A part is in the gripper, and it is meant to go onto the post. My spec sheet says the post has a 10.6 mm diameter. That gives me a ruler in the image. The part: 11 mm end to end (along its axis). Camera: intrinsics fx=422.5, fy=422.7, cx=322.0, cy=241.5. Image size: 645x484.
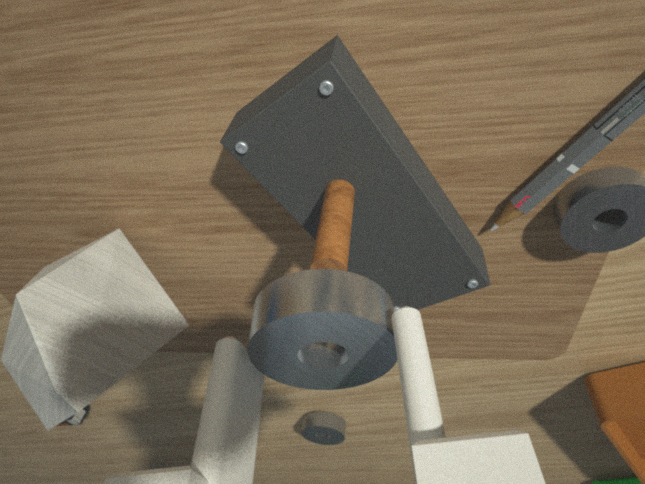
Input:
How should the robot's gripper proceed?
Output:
Swing the part's back end 6.3 degrees left, pivoting on its leading end. Move the part 7 mm away from the camera. Then guide it straight on.
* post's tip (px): [328, 270]
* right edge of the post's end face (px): [346, 273]
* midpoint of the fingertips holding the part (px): [322, 341]
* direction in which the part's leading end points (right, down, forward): [0.01, -0.71, 0.70]
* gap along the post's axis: 21 mm
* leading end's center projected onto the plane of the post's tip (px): [332, 253]
